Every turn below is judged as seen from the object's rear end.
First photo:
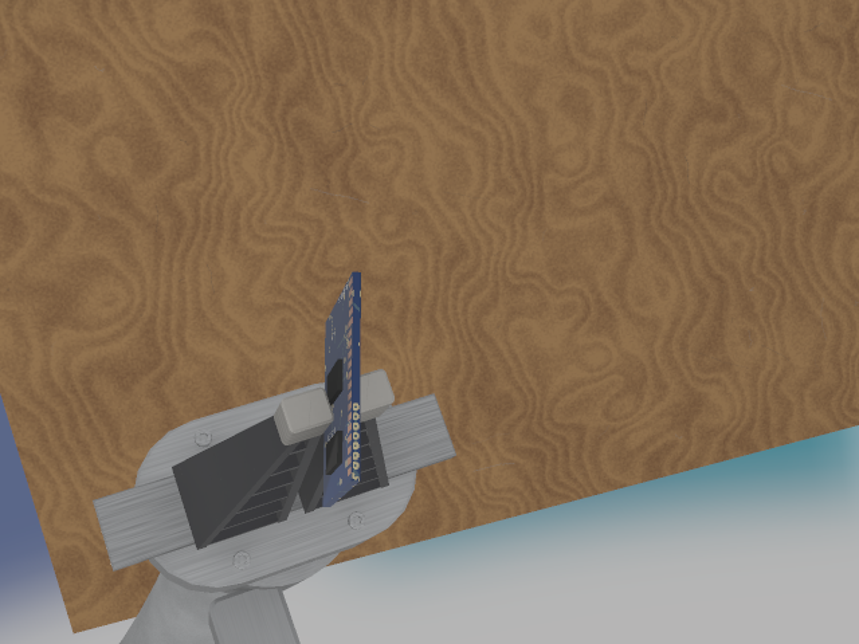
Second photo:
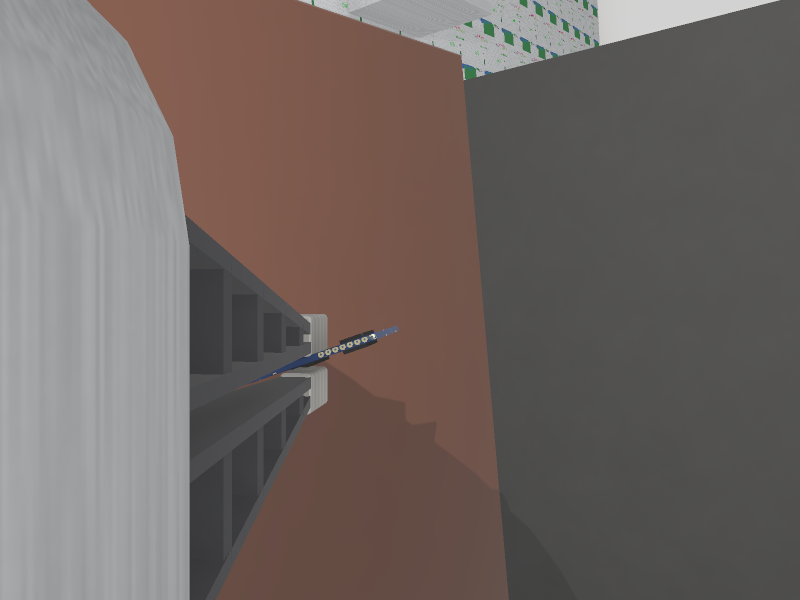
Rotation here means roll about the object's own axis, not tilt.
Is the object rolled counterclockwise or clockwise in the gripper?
counterclockwise
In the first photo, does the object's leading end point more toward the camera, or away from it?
toward
